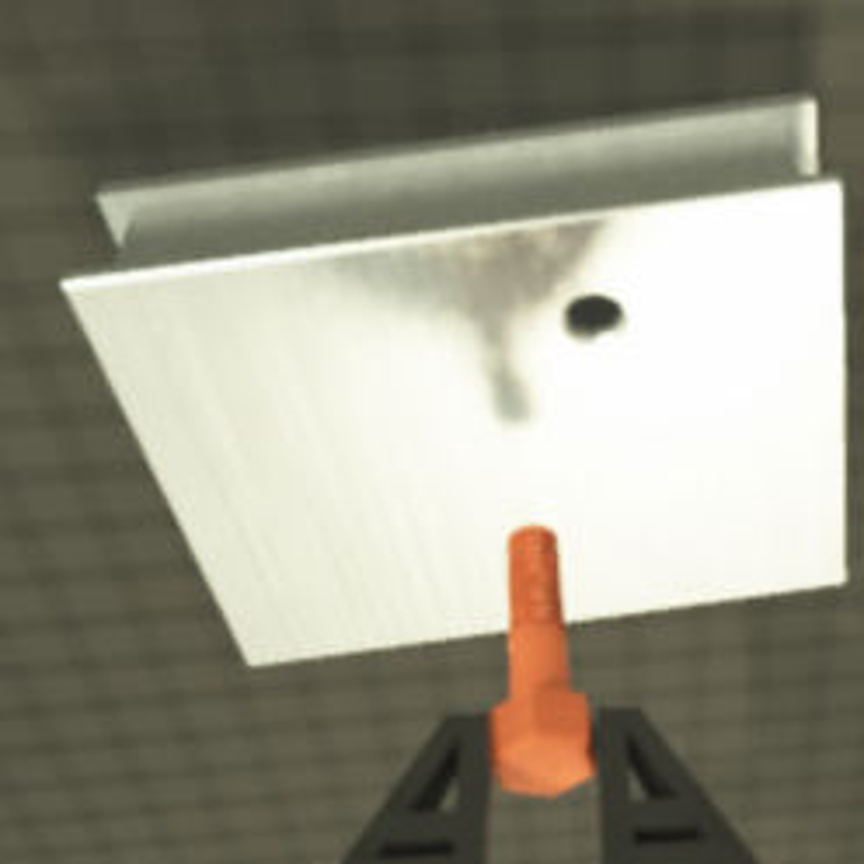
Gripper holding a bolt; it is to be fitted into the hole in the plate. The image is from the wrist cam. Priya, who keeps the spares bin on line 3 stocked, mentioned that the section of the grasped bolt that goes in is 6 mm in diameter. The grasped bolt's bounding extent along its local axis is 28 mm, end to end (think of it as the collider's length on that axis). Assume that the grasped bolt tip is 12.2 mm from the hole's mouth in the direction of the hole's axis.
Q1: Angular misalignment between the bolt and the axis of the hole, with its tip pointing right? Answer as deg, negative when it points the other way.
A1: -1
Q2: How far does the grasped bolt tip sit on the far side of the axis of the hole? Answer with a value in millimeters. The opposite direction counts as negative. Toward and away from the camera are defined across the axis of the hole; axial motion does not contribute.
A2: 21
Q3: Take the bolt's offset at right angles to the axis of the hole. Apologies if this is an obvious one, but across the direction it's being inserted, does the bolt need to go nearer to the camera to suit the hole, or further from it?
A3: nearer
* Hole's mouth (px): [594, 320]
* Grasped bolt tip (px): [532, 539]
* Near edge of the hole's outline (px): [594, 298]
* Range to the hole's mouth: 14.5 cm
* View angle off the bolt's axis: 50°
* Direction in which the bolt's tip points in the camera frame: [-0.13, -0.62, 0.78]
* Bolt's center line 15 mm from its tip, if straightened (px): [535, 655]
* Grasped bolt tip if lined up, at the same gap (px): [601, 399]
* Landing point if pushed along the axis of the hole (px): [530, 458]
